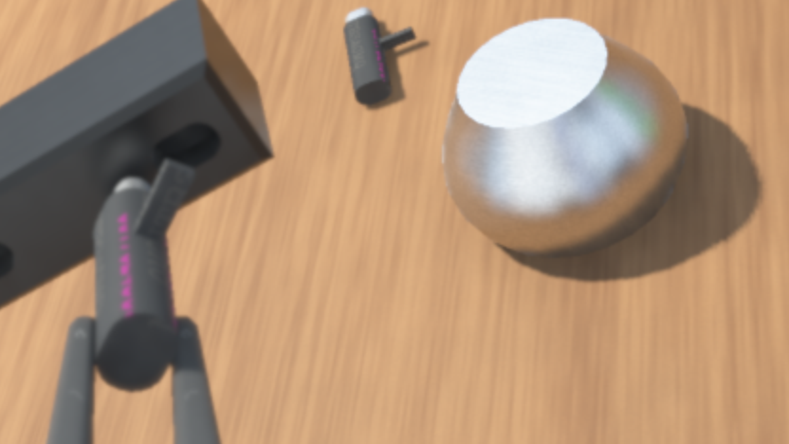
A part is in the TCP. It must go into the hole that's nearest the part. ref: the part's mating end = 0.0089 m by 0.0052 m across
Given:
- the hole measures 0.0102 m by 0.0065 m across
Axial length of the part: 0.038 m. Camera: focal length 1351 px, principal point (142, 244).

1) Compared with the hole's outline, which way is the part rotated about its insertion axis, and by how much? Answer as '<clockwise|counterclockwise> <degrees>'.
counterclockwise 34

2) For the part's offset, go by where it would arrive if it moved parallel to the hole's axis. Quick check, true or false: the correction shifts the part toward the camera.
True

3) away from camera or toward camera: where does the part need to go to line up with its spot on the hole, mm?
toward camera, 6.5 mm

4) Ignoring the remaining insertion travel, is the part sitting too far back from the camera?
Yes.

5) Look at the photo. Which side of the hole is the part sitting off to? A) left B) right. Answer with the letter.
A

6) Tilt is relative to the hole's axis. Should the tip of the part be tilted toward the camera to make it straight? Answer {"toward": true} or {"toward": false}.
{"toward": true}

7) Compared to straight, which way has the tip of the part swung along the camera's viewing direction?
Away from the camera

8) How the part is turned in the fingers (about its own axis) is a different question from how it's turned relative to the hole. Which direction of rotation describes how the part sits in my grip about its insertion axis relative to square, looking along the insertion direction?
Clockwise

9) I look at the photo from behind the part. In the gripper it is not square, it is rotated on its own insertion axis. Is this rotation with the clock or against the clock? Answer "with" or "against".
with
